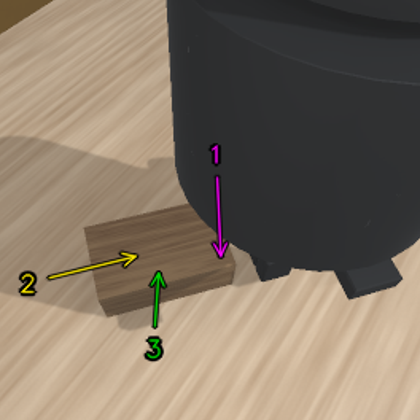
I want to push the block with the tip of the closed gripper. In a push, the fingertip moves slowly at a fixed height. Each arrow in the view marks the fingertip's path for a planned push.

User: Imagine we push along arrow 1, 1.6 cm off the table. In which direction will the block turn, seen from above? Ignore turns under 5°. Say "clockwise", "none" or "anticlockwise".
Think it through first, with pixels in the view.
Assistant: The push goes from (217, 177) to (220, 255).
In the view, it goes mostly down.
The center of mass is at (159, 256). Projected to the push's height, it's at (158, 250).
The push's line passes right of the center of mass.
Pushing down, right of the center of mass, turns it clockwise.
Answer: clockwise
